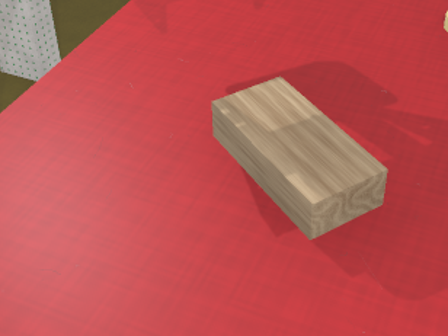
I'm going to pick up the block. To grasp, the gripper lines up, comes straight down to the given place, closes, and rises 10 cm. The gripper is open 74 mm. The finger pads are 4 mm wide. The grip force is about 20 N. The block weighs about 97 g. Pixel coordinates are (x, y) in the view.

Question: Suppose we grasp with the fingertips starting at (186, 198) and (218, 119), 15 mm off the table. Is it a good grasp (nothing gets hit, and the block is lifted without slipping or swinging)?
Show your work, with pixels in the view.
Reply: Way in: a finger hits the block at (215, 103).
Answer: No.
